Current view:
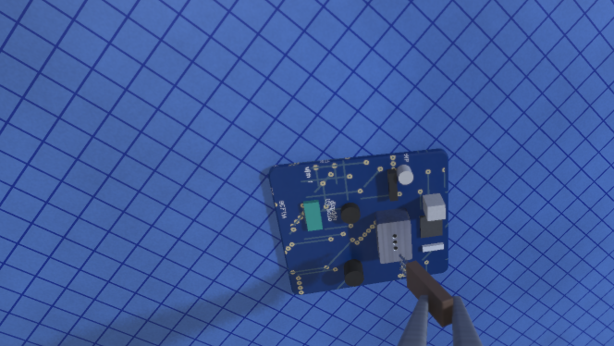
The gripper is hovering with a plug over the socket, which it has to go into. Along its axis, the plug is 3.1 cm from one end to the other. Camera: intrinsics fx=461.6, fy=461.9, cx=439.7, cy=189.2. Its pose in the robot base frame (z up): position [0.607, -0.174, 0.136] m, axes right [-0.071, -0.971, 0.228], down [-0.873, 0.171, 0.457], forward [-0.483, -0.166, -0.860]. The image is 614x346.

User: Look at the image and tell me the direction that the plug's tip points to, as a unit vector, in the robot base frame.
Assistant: [-0.05, 0.29, -0.95]
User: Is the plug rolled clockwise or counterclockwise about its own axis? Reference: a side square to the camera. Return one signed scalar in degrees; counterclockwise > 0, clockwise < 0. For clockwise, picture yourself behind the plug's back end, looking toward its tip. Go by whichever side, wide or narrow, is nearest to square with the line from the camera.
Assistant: -32.8
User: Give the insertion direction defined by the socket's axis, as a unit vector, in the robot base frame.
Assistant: [0.00, 0.00, -1.00]
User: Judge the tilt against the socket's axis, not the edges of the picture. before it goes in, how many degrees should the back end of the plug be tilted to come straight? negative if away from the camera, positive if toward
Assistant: -1.7°
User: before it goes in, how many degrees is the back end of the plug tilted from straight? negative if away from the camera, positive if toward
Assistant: +1.7°
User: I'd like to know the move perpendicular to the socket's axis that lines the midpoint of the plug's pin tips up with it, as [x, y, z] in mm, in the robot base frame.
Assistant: [-0.1, 0.0, 0.0]
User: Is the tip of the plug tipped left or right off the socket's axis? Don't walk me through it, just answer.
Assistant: left
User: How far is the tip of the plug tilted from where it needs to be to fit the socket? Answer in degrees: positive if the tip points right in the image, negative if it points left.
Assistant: -17.3°
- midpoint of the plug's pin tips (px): (400, 261)
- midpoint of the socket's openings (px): (395, 242)
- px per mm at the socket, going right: 2.9
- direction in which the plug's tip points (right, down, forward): [-0.50, -0.34, 0.80]
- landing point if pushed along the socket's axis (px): (395, 242)
